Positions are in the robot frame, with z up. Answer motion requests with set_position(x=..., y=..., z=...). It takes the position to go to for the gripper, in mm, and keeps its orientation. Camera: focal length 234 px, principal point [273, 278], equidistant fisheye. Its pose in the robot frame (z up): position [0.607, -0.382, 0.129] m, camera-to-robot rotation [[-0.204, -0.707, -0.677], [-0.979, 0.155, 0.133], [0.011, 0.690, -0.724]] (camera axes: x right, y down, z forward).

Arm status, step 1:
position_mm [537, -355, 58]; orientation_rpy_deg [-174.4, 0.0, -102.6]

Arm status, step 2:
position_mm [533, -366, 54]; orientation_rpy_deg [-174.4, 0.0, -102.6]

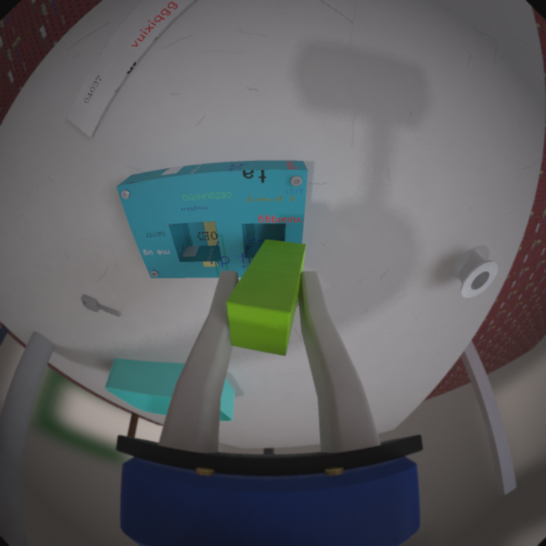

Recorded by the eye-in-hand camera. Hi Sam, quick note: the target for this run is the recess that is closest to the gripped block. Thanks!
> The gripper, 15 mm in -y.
set_position(x=533, y=-381, z=54)
